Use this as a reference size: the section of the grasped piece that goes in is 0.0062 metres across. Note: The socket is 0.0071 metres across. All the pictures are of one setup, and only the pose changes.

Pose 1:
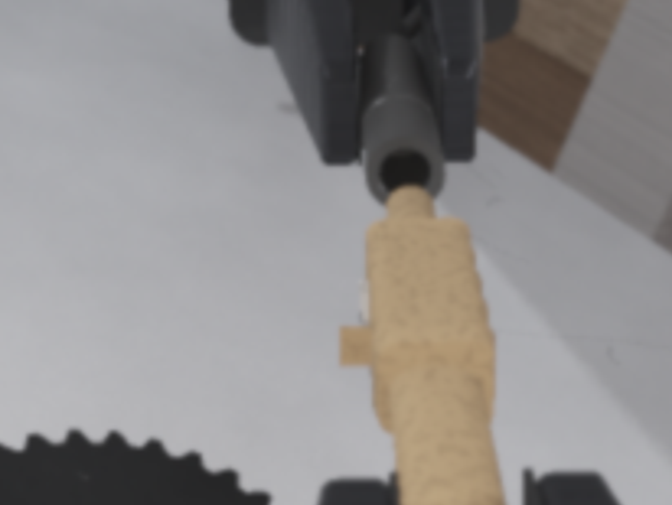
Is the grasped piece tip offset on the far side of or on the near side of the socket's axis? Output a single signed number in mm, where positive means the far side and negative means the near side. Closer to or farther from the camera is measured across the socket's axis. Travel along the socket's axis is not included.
0.0

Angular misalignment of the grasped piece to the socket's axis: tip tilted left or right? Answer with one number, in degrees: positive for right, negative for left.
0

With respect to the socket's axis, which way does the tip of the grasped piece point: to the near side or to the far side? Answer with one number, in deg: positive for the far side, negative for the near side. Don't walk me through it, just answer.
0
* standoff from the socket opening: 11.1 mm

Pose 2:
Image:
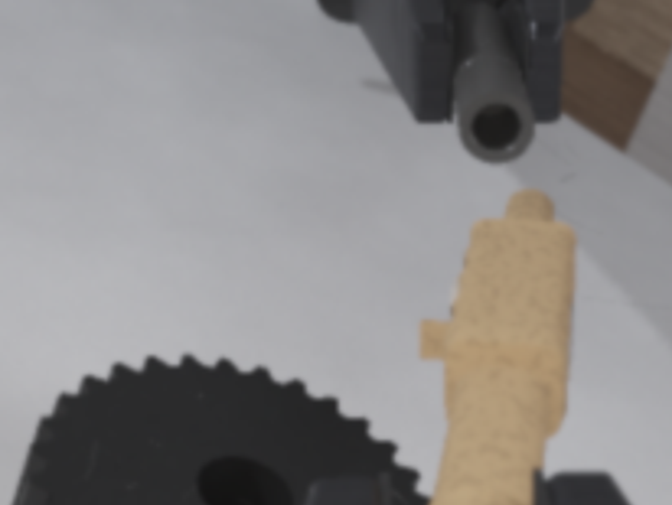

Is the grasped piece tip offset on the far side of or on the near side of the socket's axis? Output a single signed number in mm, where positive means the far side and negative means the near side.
2.8

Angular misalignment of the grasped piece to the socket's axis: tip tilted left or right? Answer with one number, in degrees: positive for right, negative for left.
9
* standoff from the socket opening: 23.4 mm
